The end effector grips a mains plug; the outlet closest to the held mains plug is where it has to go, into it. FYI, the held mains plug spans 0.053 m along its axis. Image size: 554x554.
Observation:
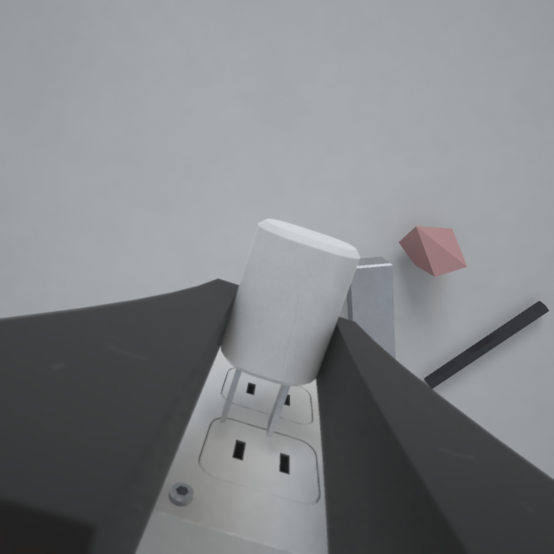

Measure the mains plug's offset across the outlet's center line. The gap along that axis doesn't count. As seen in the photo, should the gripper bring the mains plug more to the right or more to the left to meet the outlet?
It should bring it more to the right.

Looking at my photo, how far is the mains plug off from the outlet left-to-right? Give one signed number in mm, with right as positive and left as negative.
-6.7 mm

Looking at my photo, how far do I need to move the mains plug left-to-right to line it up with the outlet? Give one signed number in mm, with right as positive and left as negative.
+6.7 mm
